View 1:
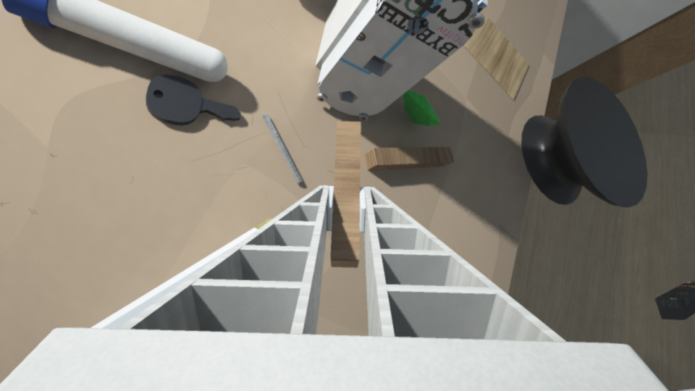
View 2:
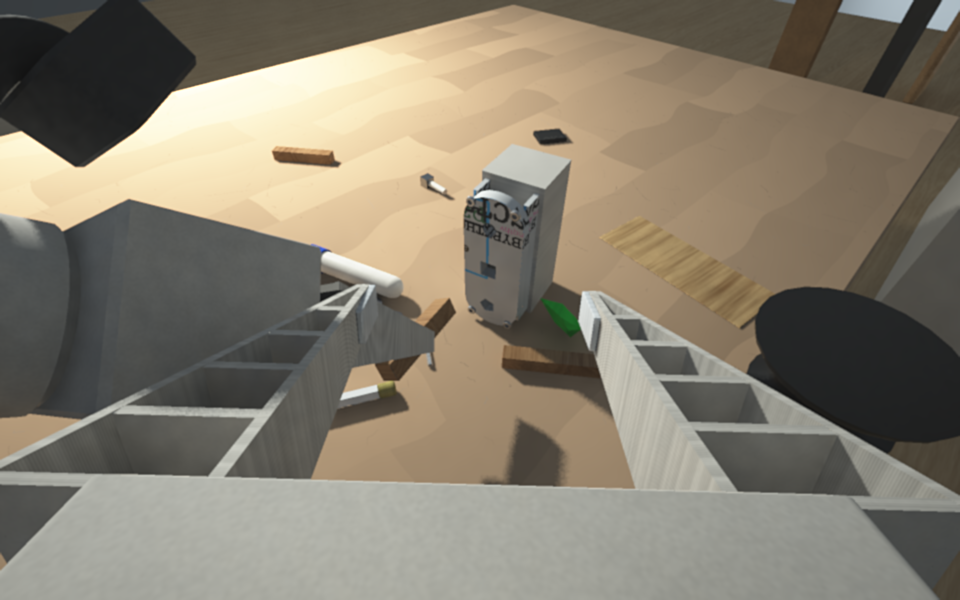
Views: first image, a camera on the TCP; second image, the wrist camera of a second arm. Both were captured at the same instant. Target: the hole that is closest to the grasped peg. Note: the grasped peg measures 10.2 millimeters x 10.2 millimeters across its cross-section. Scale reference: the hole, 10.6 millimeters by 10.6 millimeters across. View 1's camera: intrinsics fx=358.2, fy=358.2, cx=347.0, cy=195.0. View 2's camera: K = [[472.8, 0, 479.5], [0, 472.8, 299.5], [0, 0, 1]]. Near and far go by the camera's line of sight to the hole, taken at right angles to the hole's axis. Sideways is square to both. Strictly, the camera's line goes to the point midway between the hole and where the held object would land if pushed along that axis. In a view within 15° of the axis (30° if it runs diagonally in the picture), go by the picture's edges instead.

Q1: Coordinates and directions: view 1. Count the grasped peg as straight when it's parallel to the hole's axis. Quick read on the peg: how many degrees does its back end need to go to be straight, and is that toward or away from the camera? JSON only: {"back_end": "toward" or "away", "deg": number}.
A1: {"back_end": "away", "deg": 5}

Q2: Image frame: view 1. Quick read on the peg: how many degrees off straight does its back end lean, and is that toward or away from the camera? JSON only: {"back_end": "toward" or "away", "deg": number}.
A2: {"back_end": "toward", "deg": 5}

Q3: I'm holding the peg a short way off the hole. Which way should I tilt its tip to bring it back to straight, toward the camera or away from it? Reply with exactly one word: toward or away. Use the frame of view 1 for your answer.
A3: toward

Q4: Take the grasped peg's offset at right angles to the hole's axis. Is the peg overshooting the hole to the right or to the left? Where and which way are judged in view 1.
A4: left

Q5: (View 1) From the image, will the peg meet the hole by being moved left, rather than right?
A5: No

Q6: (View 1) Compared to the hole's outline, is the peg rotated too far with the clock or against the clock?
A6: against

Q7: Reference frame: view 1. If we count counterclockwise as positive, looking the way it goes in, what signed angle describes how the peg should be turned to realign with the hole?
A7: -28°

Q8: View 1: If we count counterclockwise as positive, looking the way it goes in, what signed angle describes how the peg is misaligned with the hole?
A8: 28°

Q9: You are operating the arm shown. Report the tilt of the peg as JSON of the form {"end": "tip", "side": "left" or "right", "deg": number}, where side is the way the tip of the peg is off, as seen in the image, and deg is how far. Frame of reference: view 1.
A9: {"end": "tip", "side": "left", "deg": 8}

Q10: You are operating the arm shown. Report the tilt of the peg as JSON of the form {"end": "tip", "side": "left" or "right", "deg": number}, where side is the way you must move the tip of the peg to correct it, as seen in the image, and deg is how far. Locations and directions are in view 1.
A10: {"end": "tip", "side": "right", "deg": 8}
